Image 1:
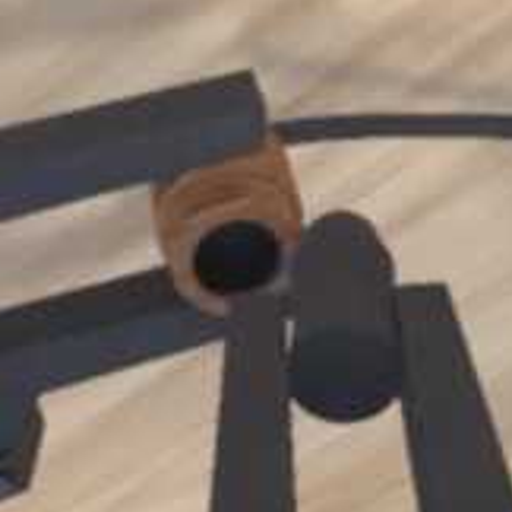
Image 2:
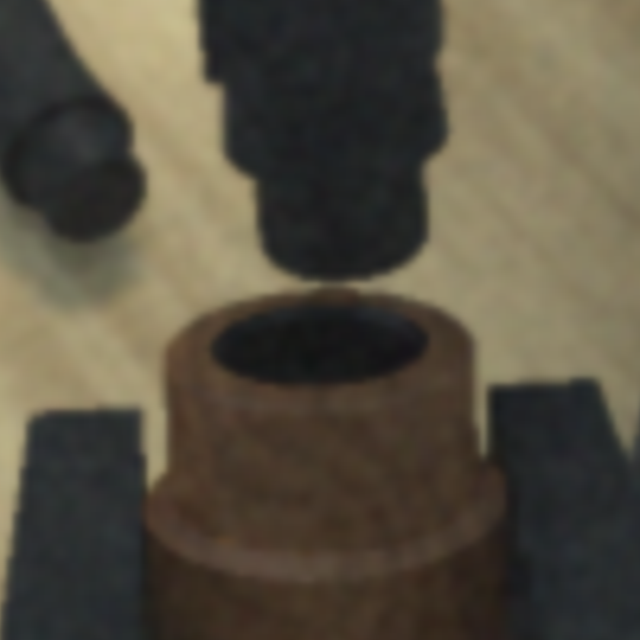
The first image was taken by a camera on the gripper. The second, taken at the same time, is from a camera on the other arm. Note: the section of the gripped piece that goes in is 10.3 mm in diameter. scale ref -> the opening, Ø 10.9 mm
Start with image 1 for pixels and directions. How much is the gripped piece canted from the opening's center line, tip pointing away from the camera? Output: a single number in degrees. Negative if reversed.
2
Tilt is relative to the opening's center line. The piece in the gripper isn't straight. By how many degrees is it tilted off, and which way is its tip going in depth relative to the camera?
2°, tip away from the camera
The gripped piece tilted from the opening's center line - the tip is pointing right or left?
right
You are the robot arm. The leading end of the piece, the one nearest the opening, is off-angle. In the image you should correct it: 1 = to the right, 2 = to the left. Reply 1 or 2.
2
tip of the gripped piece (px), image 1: [341, 242]
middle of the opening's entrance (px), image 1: [237, 260]
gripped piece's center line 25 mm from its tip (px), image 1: [344, 358]
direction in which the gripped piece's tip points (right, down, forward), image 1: [-0.02, -0.41, 0.91]
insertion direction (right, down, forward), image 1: [-0.19, -0.41, 0.89]
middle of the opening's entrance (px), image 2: [319, 343]
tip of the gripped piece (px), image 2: [345, 241]
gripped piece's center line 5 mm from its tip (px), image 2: [338, 168]
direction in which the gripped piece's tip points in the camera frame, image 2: [0.07, 0.92, 0.39]
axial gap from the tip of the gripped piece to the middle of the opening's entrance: 0.9 mm
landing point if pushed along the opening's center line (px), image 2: [345, 256]
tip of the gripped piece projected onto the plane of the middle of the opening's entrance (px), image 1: [339, 239]
